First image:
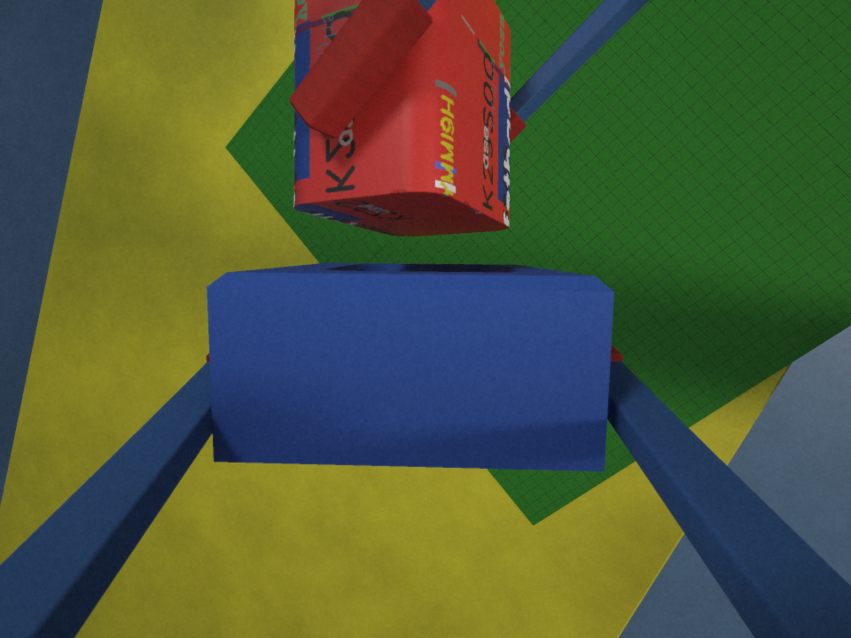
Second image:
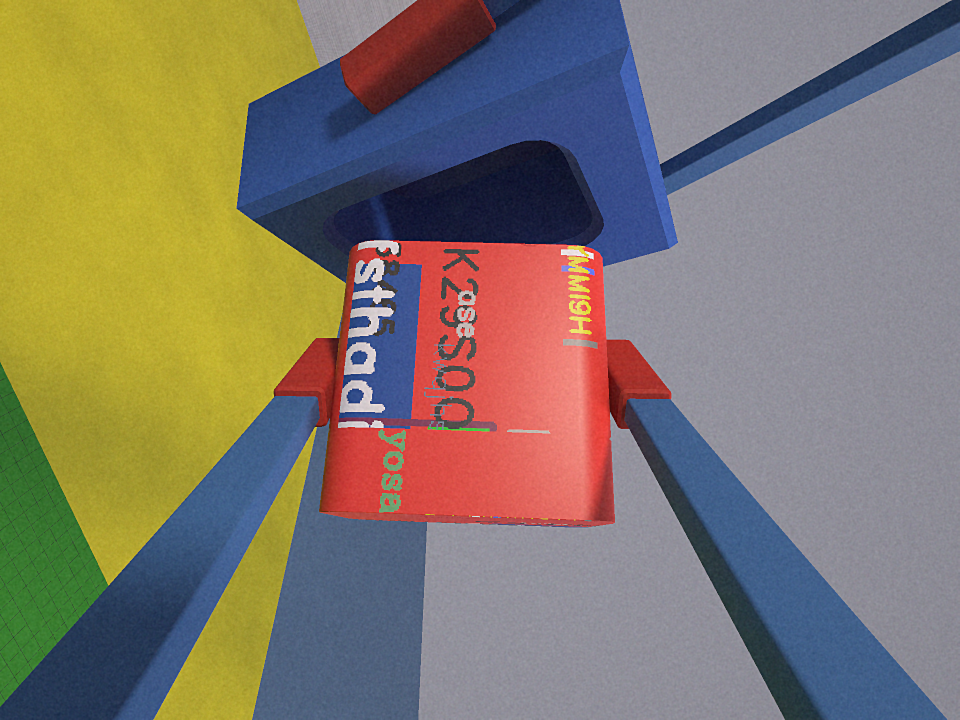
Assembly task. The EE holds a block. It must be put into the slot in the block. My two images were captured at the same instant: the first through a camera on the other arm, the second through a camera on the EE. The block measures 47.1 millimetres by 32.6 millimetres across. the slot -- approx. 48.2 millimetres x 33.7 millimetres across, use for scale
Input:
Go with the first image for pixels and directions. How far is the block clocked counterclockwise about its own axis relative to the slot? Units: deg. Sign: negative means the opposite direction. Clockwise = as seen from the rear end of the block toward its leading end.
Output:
-25
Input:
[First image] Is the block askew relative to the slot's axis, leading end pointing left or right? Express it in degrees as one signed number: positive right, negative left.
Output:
0
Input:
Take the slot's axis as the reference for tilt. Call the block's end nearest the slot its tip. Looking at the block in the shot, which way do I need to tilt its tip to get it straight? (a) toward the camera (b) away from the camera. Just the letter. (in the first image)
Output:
b
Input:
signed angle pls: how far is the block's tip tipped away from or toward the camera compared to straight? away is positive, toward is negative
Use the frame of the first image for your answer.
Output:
-6°
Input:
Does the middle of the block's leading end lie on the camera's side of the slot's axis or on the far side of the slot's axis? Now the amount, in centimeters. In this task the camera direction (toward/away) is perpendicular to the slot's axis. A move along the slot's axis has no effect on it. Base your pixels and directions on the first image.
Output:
0.0 cm
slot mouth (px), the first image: (427, 267)
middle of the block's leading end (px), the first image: (412, 219)
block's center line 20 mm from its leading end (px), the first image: (412, 127)
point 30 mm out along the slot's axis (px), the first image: (429, 125)
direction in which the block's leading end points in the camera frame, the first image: [-0.01, 1.00, 0.01]
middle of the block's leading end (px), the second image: (475, 282)
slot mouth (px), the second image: (465, 231)
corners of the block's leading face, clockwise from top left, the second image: (342, 239), (609, 245), (577, 316), (374, 311)
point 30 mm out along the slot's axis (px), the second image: (475, 368)
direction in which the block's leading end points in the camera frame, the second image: [0.04, -0.94, 0.33]
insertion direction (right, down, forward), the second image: [-0.06, -0.92, 0.38]
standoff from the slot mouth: 1.0 cm
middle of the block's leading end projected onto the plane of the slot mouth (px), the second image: (472, 240)
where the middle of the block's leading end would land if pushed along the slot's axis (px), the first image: (412, 266)
